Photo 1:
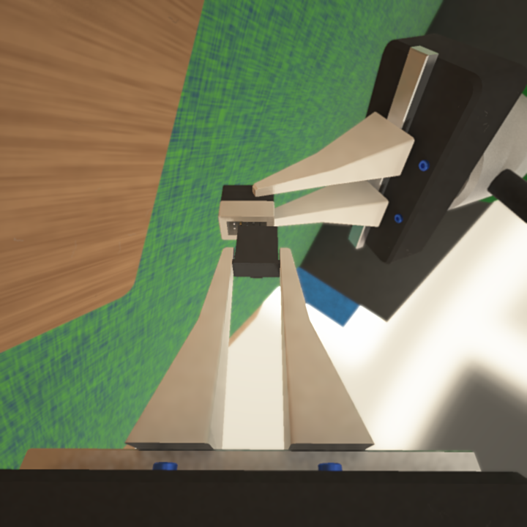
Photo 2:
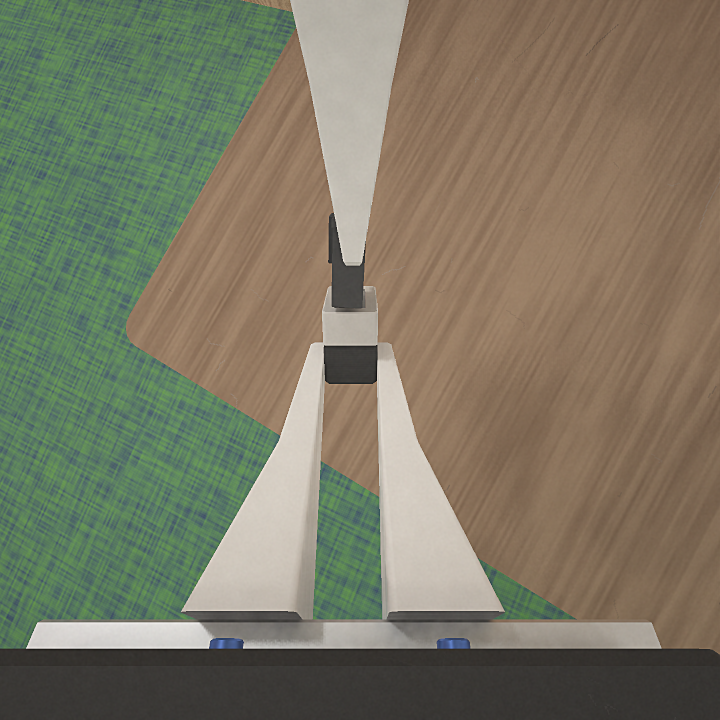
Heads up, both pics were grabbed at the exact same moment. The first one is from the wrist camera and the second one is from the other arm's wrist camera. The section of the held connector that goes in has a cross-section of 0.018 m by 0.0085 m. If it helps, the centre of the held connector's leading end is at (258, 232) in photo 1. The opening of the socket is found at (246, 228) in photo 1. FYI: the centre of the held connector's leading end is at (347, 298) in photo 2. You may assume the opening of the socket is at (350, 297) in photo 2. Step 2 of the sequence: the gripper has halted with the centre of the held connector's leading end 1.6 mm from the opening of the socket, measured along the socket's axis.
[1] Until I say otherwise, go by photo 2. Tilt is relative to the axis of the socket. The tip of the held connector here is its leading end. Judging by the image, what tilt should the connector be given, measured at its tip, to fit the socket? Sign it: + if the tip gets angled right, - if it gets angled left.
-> 3°

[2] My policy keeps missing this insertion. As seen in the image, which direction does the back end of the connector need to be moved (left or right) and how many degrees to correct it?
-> Left, 3 degrees
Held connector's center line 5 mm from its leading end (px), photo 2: (348, 281)

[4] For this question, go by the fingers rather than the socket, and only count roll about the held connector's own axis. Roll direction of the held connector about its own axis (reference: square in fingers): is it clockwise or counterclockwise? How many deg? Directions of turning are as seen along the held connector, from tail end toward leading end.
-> 0°

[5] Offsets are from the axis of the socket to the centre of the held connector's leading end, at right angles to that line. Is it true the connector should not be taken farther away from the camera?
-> No

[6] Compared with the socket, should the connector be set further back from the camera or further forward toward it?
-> Further back
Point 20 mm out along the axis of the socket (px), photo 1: (245, 261)
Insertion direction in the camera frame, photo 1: [0.00, -0.78, 0.63]
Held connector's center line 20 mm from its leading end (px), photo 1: (256, 264)
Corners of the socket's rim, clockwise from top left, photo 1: (226, 221), (266, 221), (266, 235), (228, 235)
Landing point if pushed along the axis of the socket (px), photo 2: (347, 303)
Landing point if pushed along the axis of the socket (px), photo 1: (258, 229)
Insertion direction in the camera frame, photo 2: [0.00, 0.89, 0.45]
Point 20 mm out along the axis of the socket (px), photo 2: (350, 230)

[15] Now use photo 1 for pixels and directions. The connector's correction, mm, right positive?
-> -5.2 mm

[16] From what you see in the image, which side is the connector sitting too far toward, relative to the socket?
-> The right
